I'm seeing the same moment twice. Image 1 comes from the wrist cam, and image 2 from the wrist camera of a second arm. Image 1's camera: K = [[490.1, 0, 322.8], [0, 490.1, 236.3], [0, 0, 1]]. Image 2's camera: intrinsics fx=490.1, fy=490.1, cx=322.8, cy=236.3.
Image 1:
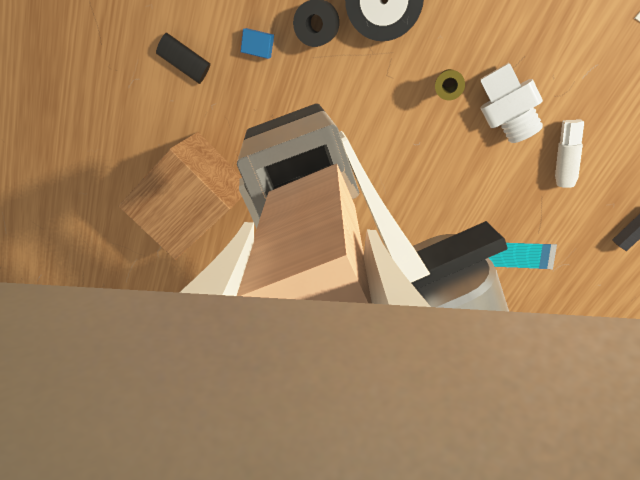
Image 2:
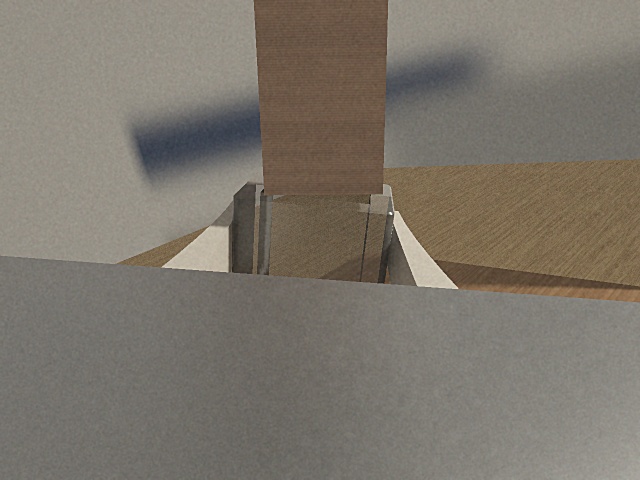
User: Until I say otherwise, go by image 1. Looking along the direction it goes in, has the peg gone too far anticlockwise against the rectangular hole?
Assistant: Yes

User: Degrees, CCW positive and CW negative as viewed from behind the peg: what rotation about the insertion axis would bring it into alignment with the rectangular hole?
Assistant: -4°

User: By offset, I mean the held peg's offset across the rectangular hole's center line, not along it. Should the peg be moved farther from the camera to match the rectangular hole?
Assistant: No

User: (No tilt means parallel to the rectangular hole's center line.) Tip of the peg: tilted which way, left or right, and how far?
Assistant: 6° to the right

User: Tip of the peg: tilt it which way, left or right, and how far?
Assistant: 6° to the left

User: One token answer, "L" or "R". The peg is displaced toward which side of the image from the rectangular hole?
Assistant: R

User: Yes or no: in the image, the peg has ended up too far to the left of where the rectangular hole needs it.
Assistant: No

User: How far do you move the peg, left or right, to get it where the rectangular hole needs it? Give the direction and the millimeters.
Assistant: 3 mm left

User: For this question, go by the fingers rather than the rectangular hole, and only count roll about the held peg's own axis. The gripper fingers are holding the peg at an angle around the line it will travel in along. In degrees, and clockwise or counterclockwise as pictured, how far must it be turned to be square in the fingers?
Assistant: 27 degrees, clockwise

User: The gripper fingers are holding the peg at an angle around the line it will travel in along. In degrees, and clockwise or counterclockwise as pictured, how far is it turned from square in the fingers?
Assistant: 27 degrees, counterclockwise

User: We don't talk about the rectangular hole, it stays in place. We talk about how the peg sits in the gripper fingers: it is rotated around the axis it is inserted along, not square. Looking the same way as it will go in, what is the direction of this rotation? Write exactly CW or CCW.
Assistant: CCW
